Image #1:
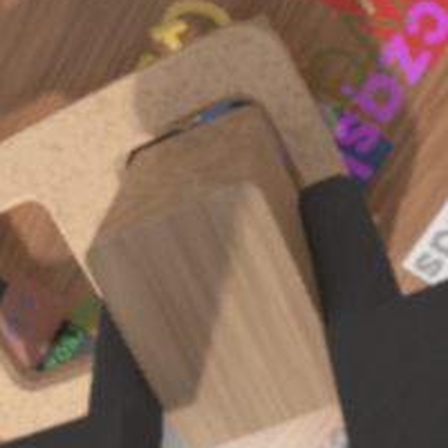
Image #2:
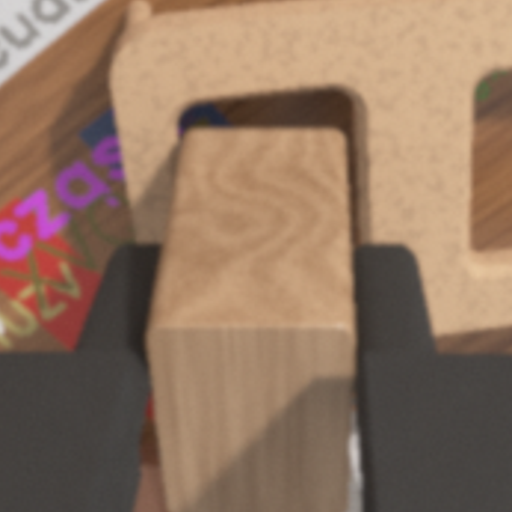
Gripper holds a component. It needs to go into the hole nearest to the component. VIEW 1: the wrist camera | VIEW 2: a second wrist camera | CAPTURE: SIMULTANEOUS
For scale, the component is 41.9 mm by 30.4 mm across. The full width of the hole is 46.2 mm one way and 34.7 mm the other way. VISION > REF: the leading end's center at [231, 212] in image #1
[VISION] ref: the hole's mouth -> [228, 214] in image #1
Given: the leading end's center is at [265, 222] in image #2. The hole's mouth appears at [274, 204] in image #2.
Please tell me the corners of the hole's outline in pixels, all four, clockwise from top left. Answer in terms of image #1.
[115, 158], [249, 94], [339, 270], [209, 321]
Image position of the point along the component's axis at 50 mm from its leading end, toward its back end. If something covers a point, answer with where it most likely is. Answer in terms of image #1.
[222, 307]
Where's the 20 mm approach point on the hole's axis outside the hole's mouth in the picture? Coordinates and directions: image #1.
[214, 251]
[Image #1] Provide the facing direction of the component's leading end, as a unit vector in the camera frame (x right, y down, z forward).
[0.09, -0.26, 0.96]
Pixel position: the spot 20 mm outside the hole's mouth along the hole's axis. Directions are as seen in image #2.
[285, 262]
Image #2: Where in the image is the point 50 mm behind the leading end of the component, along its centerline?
[255, 396]
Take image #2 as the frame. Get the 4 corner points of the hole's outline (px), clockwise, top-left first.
[173, 110], [356, 90], [363, 287], [199, 307]
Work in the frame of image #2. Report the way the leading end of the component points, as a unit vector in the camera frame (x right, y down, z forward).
[0.00, -0.58, 0.81]
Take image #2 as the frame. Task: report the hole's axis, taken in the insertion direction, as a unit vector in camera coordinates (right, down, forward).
[-0.13, -0.57, 0.81]
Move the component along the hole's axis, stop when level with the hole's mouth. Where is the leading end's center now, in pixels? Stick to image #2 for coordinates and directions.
[263, 211]
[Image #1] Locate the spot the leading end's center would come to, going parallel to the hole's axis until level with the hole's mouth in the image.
[233, 205]
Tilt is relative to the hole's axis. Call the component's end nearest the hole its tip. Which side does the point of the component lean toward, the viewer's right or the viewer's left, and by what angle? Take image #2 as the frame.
The viewer's right, 7°
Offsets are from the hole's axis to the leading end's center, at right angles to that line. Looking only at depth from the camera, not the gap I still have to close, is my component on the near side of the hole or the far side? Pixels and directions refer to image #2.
It's on the far side.
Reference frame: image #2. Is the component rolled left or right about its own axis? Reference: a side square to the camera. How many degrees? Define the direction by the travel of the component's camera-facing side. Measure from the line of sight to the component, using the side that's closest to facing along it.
Left, 4 degrees
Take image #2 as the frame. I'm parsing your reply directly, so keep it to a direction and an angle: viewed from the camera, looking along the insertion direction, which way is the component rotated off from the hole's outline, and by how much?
clockwise 3°
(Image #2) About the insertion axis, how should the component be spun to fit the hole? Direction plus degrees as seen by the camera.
CCW 3°
